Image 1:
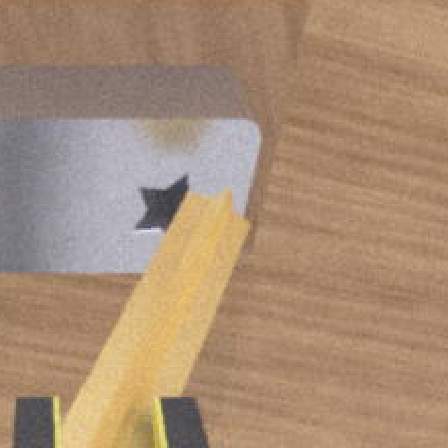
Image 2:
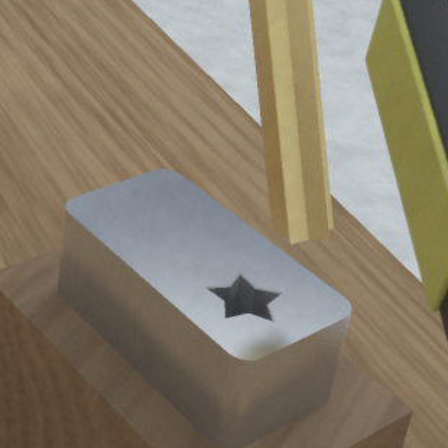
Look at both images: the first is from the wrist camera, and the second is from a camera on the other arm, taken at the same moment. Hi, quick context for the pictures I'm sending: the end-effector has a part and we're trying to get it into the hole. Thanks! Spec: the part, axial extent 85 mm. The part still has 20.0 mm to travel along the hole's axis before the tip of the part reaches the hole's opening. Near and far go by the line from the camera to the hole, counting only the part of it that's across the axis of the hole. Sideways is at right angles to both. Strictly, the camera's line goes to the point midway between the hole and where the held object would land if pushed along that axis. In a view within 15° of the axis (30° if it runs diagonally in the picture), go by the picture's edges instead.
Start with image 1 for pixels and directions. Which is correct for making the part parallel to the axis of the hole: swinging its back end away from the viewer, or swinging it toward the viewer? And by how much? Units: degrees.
away, 10°

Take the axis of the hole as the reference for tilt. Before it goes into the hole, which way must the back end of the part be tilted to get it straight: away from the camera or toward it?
The back end must be tilted 10° away from the camera.

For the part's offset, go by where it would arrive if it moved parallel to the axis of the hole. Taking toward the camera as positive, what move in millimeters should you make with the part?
-8 mm

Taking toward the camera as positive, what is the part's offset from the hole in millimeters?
8 mm

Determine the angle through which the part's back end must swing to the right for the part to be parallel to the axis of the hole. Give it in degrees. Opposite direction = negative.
20

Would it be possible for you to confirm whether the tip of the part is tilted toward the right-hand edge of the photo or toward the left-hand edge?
It is tilted toward the right-hand edge.

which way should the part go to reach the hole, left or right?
left

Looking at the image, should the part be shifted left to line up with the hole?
Yes
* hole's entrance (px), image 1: (169, 210)
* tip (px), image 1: (214, 216)
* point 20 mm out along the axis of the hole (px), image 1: (180, 257)
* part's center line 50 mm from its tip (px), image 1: (151, 348)
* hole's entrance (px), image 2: (245, 297)
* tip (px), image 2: (304, 234)
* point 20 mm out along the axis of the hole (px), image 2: (257, 233)
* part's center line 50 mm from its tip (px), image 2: (285, 35)
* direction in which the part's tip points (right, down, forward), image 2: [0.13, 0.98, 0.14]
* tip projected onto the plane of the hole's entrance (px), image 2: (291, 298)
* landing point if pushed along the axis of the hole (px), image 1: (200, 171)
